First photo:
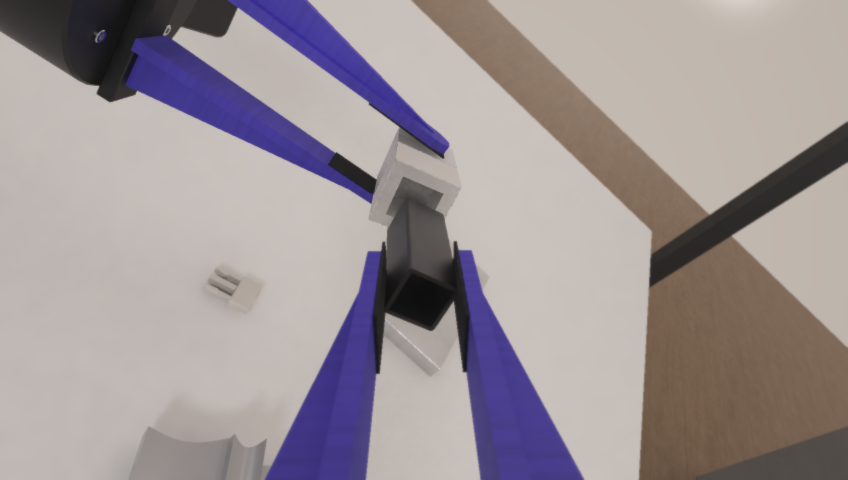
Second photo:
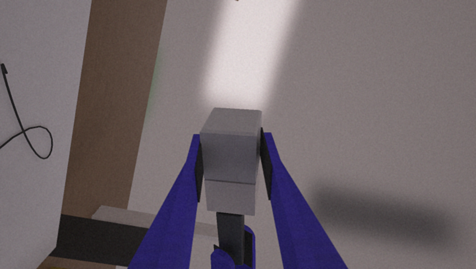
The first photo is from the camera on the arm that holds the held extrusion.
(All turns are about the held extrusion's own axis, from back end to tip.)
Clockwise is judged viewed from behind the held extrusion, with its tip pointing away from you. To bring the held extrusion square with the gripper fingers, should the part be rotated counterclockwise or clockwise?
Counterclockwise
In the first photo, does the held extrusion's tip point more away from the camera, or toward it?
Away
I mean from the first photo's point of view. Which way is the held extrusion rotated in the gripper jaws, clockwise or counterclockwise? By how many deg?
Clockwise, 29 degrees
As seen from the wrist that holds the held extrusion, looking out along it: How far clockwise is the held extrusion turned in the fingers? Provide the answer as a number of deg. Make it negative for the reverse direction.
+29
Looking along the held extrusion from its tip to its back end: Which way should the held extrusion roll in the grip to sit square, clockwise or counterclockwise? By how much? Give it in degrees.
Clockwise, 29 degrees
